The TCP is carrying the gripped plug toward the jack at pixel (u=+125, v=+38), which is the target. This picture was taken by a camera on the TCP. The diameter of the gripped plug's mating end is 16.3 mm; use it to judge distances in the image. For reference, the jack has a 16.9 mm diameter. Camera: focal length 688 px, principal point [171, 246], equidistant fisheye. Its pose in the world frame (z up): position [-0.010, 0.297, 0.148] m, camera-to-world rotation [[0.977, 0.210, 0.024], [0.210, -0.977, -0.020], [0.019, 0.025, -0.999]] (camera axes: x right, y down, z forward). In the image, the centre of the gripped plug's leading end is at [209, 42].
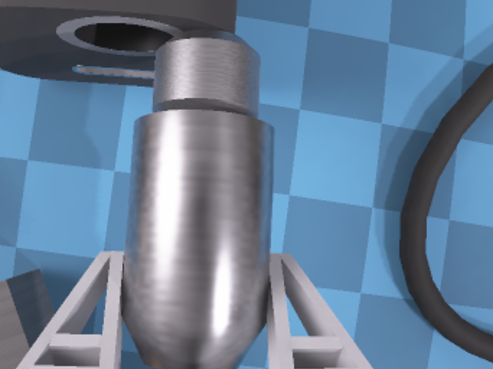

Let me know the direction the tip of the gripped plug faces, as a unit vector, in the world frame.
[-0.15, 0.98, -0.09]

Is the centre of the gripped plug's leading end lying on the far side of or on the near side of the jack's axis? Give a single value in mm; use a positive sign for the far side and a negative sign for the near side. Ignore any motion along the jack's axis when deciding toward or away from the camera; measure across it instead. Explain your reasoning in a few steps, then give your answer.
Tip at [209, 42], jack at [125, 38]
Gap along the axis ≈ 0.7 mm
Pushed straight in, it lands at [209, 38]
Its miss has a component of 6.7 px to the near side
Scale that way ≈ 1.7 px/mm
Offset = 6.7 / 1.7 = 3.9 mm
Final answer: -3.9

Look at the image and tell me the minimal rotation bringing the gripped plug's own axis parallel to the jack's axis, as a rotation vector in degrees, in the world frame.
[5, 1, -1]

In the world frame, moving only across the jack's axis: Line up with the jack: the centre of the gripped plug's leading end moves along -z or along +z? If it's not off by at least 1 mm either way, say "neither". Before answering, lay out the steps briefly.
Move right ≈ -13.2 mm, along [0.99, 0.13, -0.01]
Move to the far side ≈ 3.9 mm, along [-0.01, 0.00, -1.00]
z: -13.2 × -0.01 + 3.9 × -1.0 = -3.8 mm
Final answer: -z

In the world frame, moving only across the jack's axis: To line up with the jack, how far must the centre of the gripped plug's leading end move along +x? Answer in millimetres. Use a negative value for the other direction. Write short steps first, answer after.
Move right ≈ -13.2 mm, along [0.99, 0.13, -0.01]
Move to the far side ≈ 3.9 mm, along [-0.01, 0.00, -1.00]
x: -13.2 × 0.99 + 3.9 × -0.01 = -13.1 mm
Final answer: -13.1

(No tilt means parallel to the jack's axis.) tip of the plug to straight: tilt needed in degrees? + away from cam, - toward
-5°

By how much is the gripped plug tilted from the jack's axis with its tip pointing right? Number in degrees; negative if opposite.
-1
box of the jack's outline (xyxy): [74, 22, 177, 51]
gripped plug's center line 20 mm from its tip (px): [202, 167]
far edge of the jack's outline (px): [127, 51]
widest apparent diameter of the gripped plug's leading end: 73 px
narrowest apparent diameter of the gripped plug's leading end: 26 px
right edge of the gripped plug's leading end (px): [245, 45]
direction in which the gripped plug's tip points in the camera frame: [0.06, -1.00, 0.07]
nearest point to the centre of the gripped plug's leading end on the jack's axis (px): [125, 42]
